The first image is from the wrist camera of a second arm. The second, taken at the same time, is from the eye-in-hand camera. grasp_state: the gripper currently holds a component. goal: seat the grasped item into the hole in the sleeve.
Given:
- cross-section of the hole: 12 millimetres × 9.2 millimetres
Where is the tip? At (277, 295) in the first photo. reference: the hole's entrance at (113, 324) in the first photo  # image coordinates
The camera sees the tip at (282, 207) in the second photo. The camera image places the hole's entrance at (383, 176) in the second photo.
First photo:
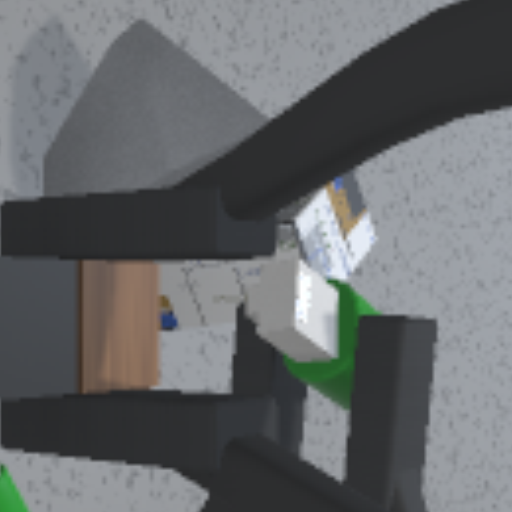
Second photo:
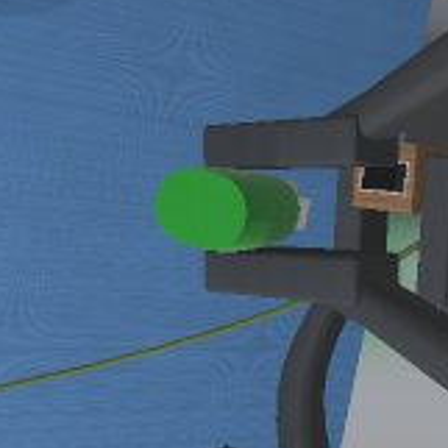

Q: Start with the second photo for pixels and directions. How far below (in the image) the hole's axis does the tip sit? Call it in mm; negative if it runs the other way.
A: 7
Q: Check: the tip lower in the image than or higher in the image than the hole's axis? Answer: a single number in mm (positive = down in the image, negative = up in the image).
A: 7
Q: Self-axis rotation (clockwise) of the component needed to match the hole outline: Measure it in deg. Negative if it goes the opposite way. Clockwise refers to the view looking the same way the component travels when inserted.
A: -8
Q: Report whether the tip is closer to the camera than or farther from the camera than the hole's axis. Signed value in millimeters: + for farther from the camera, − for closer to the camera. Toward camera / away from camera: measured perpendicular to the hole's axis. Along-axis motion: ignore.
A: 5
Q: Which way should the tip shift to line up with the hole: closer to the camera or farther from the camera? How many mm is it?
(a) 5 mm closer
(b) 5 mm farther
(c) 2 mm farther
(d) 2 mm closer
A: a
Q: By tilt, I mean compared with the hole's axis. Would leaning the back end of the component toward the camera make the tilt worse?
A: Yes
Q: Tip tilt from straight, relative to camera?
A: 21° away from the camera.
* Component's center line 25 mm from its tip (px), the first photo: (343, 347)
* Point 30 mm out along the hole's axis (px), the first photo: (233, 321)
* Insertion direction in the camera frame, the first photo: [-0.65, 0.00, -0.76]
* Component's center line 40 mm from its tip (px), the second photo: (202, 209)
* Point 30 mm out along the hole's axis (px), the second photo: (303, 174)
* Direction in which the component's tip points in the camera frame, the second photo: [0.34, 0.03, 0.94]
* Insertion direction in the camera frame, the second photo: [0.65, 0.02, 0.76]
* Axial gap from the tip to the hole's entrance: 31 mm
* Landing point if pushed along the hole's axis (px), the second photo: (366, 204)
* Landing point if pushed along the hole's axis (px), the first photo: (155, 294)
